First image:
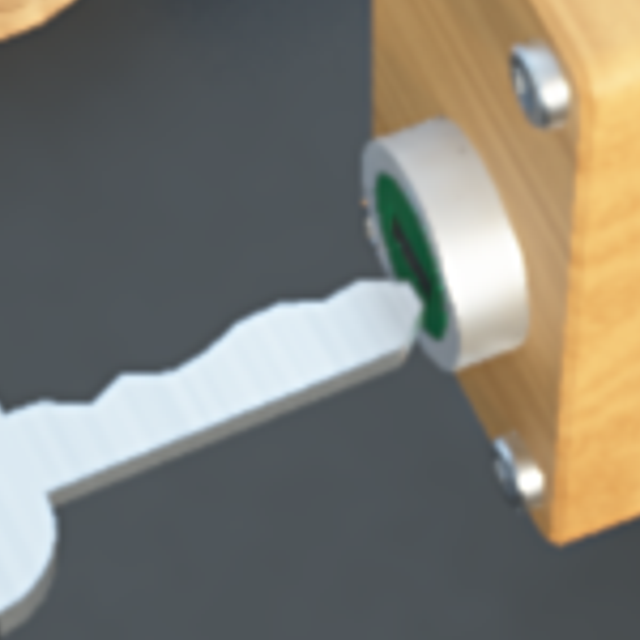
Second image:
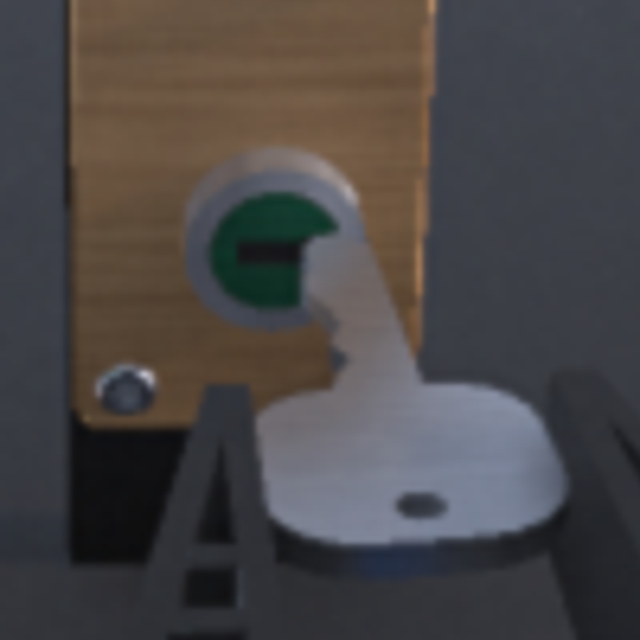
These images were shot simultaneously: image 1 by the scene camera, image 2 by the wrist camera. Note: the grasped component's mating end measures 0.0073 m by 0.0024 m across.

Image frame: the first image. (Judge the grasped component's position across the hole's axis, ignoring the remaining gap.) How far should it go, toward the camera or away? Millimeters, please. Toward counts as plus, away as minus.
-4 mm
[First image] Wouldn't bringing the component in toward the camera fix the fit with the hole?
No
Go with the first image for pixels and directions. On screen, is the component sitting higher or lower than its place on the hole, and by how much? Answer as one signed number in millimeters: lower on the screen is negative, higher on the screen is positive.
-3 mm
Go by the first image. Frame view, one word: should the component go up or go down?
up
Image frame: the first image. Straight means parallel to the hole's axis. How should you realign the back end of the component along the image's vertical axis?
Tilt it up
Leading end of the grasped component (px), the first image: (415, 304)
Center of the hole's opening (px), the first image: (410, 256)
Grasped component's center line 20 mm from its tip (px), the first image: (170, 403)
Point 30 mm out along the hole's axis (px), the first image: (39, 391)
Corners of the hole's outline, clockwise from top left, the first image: (389, 205), (432, 285), (432, 307), (389, 228)
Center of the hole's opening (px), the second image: (275, 251)
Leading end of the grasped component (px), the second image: (328, 245)
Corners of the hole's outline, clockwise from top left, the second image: (236, 239), (316, 237), (315, 263), (235, 265)
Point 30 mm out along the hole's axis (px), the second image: (302, 399)
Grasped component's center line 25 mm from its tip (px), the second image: (367, 365)
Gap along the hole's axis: 2 mm
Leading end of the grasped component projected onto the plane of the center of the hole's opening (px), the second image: (326, 238)
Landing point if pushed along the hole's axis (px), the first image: (438, 295)
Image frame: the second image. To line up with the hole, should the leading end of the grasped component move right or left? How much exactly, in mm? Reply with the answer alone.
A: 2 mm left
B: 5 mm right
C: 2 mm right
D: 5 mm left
D
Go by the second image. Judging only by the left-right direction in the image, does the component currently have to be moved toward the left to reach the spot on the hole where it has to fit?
Yes
